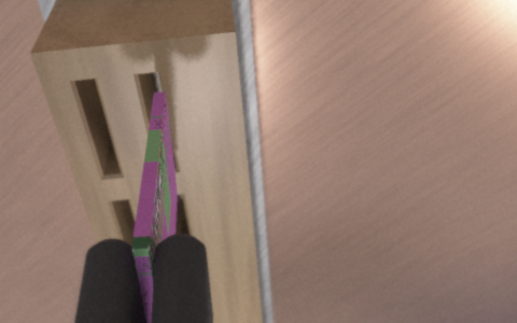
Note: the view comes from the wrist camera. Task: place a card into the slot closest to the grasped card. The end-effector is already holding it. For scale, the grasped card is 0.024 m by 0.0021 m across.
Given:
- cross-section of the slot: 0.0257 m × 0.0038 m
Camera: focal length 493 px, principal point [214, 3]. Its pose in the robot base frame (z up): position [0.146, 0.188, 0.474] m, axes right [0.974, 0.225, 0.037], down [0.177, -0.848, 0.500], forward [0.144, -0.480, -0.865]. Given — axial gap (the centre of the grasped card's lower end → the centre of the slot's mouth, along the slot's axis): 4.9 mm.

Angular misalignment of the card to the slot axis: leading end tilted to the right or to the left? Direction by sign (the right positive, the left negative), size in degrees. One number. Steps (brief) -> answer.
Leading end at [166, 144]
30 mm back along its center line: [152, 297]
If it were straight, that would be at [156, 308]
The difference has a component of 4.6 px to the left
At about 7.46 px/mm, that's 4.6 / 7.46 = 0.6 mm
Its rear end leans asin(0.6 / 30) = 1° that way, so its leading end points to the right
Final answer: 1
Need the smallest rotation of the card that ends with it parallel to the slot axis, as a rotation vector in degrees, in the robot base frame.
[5, 2, 0]
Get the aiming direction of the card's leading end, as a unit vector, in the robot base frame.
[0.03, -0.08, -1.00]
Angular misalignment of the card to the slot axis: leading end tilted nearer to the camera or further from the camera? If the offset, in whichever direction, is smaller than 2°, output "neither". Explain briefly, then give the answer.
If it were straight, the card would be seen about 46° from end-on
It's seen about 41° from end-on
Its rear end leans 46 - 41 = 5° nearer to the camera, so its leading end points further from the camera
Final answer: further
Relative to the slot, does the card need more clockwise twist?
No.
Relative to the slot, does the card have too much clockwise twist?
Yes.
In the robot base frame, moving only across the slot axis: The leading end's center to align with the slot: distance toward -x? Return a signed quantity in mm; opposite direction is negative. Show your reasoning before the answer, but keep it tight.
Move to the right ≈ -1.8 mm, along [0.99, 0.12, 0.00]
Move further from the camera ≈ 0.4 mm, along [0.12, -0.99, 0.00]
x: -1.8 × 0.99 + 0.4 × 0.12 = -1.7 mm
Final answer: 1.7
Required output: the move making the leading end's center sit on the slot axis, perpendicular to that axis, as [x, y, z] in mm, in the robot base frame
[-1.7, -0.6, 0.0]
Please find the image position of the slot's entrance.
[158, 126]
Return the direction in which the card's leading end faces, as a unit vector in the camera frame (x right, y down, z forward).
[-0.03, -0.42, 0.91]
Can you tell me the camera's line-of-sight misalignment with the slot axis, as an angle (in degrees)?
44
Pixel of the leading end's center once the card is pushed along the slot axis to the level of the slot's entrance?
[167, 125]
